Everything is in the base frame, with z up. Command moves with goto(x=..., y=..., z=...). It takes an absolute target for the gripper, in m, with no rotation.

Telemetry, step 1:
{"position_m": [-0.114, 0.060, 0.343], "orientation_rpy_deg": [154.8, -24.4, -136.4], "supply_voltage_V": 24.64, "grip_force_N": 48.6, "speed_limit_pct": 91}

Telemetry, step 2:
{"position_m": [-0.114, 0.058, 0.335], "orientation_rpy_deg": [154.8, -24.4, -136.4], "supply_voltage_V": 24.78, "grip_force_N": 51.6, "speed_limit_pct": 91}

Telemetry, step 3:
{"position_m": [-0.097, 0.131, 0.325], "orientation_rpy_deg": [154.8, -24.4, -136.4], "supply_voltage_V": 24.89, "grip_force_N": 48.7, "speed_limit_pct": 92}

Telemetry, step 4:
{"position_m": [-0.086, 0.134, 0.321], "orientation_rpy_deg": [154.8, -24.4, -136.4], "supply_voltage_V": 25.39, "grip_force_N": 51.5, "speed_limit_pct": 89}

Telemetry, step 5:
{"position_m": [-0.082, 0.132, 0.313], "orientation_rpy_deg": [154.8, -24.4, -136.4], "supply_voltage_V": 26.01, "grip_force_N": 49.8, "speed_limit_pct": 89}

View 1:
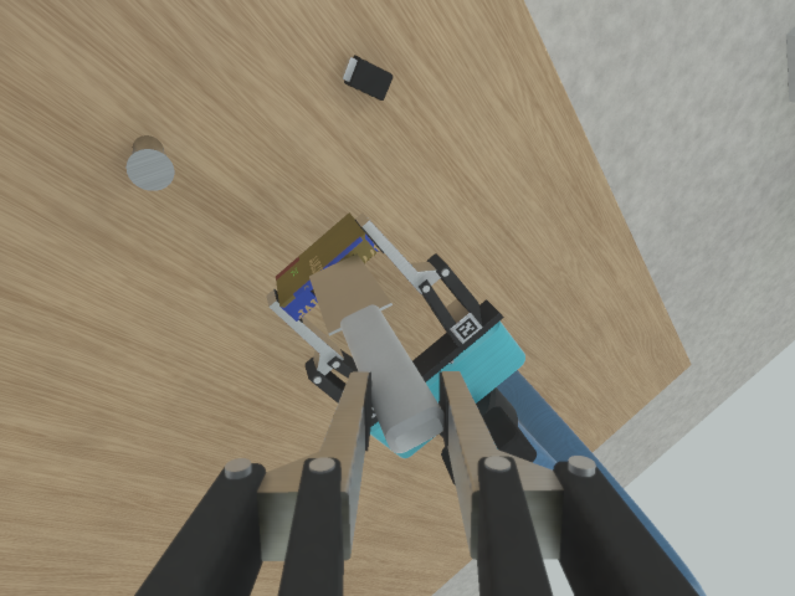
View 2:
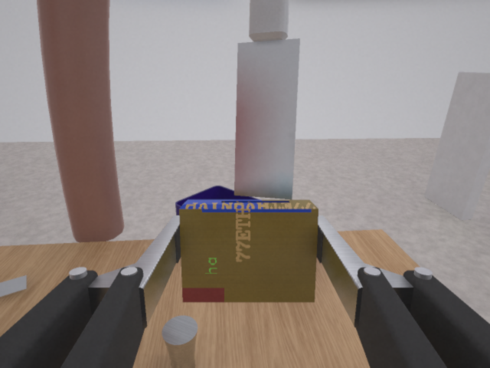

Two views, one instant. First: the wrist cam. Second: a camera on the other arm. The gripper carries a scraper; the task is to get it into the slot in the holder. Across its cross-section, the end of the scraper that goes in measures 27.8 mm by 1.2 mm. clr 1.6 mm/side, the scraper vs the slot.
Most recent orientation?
[154.8, -24.4, -136.4]
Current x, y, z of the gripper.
[-0.082, 0.132, 0.313]
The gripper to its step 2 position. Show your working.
Now at [-0.082, 0.132, 0.313]
Move by [-0.032, -0.074, 0.022]
x: -0.082 - 0.032 = -0.114
y: 0.132 - 0.074 = 0.058
z: 0.313 + 0.022 = 0.335
Answer: goto(x=-0.114, y=0.058, z=0.335)
